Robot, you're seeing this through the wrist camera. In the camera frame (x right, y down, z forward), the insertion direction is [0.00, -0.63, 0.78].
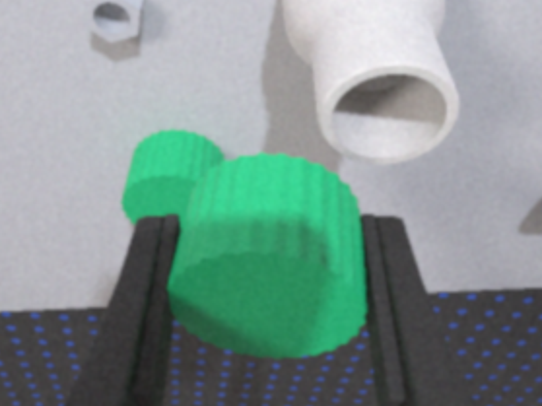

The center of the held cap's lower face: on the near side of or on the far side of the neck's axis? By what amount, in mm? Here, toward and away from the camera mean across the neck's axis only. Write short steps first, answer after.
Leading end at [274, 212], neck at [388, 118]
Gap along the axis ≈ 9.5 mm
Pushed straight on, it lands at [274, 170]
Its miss has a component of 40.4 px to the far side
Scale that way ≈ 3.92 px/mm
Offset = 40.4 / 3.92 = 10.3 mm
Answer: Far side, 10.3 mm

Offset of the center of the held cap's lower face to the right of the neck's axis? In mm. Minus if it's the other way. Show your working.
Leading end at [274, 212], neck at [388, 118]
Gap along the axis ≈ 9.5 mm
Pushed straight on, it lands at [274, 170]
Its miss has a component of 119.4 px left
Scale that way ≈ 5.66 px/mm
Offset = 119.4 / 5.66 = 21.1 mm
Answer: -21.1

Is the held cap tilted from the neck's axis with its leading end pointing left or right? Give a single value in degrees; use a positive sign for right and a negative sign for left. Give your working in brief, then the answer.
Leading end at [274, 212]
10 mm back along its center line: [269, 263]
If it were straight, that would be at [274, 264]
The difference has a component of 5.0 px left
At about 6.3 px/mm, that's 5.0 / 6.3 = 0.8 mm
Its back end leans asin(0.8 / 10) = 5° that way, so its leading end points right
Answer: 5

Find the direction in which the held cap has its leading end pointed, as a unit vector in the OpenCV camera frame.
[0.08, -0.62, 0.78]
